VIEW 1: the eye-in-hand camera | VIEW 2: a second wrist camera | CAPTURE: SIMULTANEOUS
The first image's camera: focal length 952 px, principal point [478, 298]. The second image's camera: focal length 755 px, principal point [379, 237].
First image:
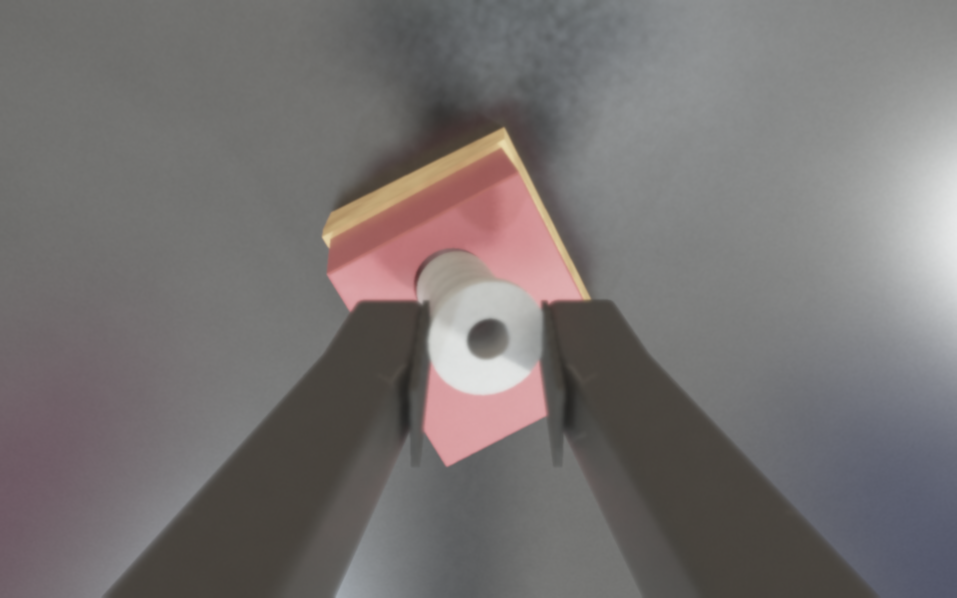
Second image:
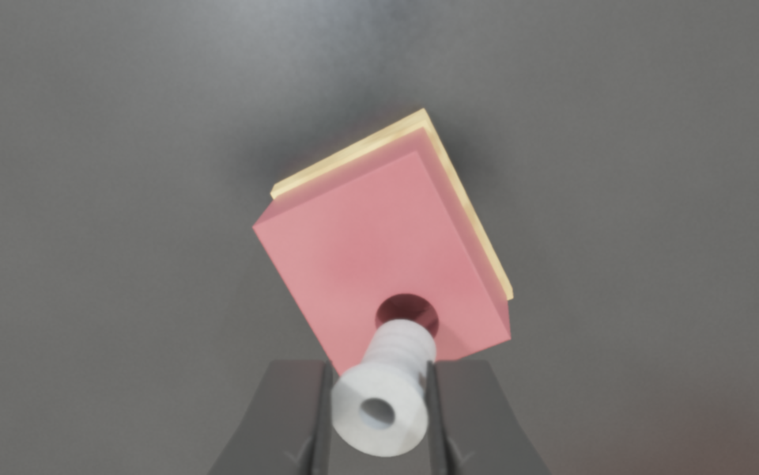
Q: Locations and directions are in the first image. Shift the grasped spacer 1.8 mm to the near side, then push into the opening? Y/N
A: No. That move goes the wrong way. Tilt the grasped spacer's tail end 7° left, pivoting on its tip. Move the grasped spacer 1.8 mm to the far side. Then guide it straight in.
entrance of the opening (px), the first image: [451, 284]
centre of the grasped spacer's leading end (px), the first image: [455, 288]
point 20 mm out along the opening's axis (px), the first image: [464, 330]
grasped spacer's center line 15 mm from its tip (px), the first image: [477, 323]
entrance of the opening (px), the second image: [406, 322]
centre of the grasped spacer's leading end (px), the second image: [403, 348]
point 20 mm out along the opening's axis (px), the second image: [397, 377]
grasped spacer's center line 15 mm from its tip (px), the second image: [385, 392]
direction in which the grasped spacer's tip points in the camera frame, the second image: [0.23, -0.36, 0.90]
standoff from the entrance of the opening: 7.2 mm
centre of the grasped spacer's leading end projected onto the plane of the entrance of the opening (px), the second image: [407, 330]
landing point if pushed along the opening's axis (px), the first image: [451, 274]

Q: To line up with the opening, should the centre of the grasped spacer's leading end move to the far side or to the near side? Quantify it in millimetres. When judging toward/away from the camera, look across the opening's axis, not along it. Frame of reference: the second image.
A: 1.8 mm to the near side

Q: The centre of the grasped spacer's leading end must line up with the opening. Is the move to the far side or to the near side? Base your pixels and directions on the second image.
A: near side
